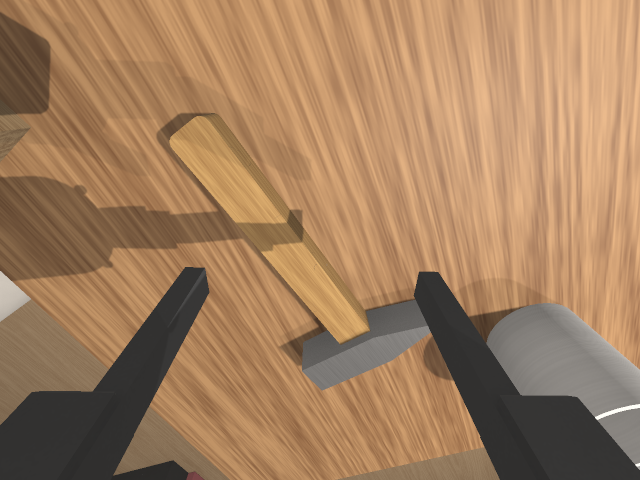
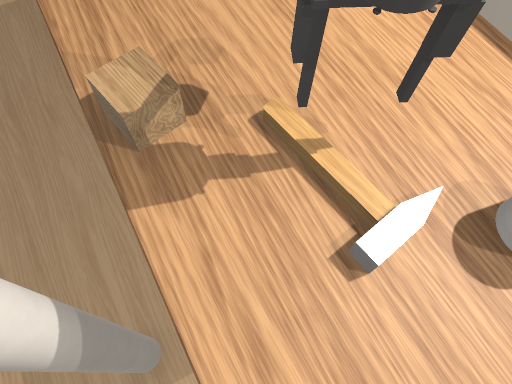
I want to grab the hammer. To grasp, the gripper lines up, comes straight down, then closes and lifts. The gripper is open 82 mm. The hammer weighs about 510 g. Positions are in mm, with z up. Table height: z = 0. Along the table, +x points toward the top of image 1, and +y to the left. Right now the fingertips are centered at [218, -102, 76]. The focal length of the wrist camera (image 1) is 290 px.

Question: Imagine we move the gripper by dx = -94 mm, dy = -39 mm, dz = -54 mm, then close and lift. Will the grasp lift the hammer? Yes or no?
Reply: Yes
